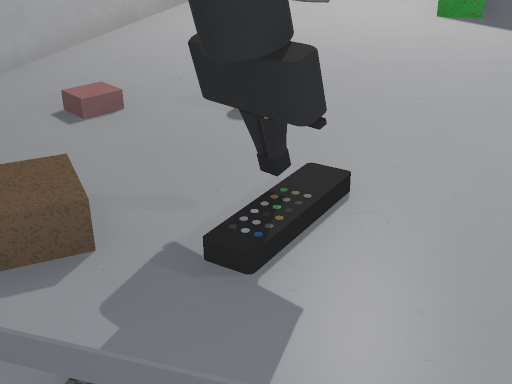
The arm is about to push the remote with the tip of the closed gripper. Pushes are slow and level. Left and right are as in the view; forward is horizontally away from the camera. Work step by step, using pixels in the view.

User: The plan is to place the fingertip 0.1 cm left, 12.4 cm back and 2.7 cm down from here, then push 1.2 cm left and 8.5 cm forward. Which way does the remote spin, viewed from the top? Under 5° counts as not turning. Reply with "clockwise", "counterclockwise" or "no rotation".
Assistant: Center of mass: (283, 211)
Path: (278, 269) to (261, 216)
Looking along the push, its line passes 2.1 cm left of the center of mass.
Pushing on the left turns it clockwise.
Answer: clockwise
